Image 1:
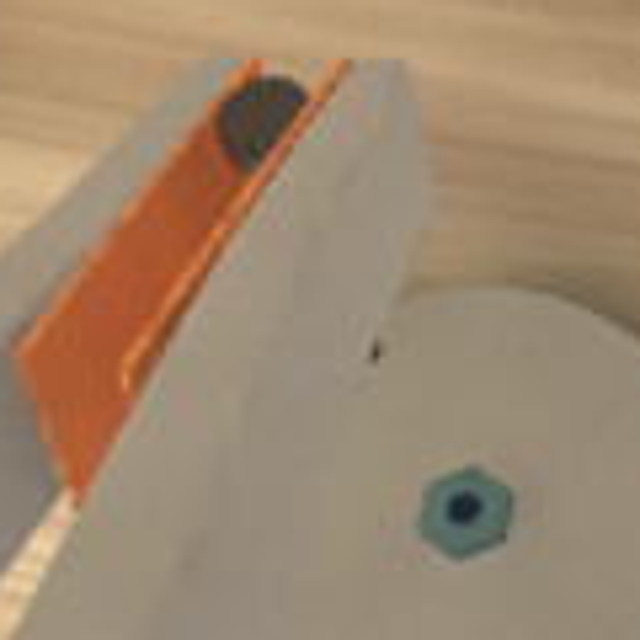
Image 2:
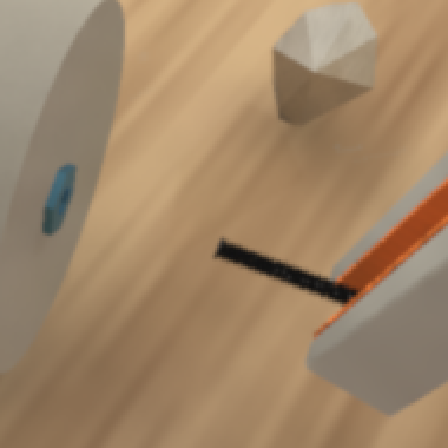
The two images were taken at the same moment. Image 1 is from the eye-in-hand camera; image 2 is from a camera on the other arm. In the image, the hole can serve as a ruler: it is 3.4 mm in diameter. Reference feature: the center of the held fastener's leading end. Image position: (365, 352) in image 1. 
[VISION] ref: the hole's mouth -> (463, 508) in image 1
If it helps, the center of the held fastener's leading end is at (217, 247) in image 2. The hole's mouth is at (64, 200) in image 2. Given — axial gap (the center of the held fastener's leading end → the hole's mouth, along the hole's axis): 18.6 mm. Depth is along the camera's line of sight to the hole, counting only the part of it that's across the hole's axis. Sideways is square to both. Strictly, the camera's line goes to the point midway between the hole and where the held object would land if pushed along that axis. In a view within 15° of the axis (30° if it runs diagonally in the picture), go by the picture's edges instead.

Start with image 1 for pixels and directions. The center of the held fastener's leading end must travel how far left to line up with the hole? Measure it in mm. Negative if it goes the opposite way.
-0.4
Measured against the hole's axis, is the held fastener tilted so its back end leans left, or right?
right
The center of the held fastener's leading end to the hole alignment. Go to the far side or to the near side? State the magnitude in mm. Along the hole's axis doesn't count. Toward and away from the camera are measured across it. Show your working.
Image 1: leading end at (365, 352), hole at (463, 508)
Image 2: leading end at (217, 247), hole at (64, 200)
Let g be the gap along the axis, d the offset away from image 1's camera, and s the offset to the right in image 1
s ≈ -0.4 mm
In image 1 it looks 14.6 mm out along the axis: 0.55 g + 0.83 d = 14.6
In image 2 it looks 19.3 mm out along the axis: 0.98 g + 0.19 d - 0.01 s = 19.3
Solving: g = 18.7 mm, d = 5.2 mm
Answer: 5.2 mm to the near side
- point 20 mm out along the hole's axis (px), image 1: (390, 385)
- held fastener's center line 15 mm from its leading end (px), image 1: (311, 229)
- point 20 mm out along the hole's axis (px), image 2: (226, 250)
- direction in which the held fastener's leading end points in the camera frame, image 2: [-0.91, -0.36, 0.21]
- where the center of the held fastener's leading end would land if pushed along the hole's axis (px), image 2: (71, 203)
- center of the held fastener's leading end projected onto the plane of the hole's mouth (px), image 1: (433, 468)
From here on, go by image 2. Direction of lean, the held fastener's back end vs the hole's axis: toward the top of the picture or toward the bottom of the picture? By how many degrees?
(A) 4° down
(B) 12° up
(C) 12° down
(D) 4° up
A
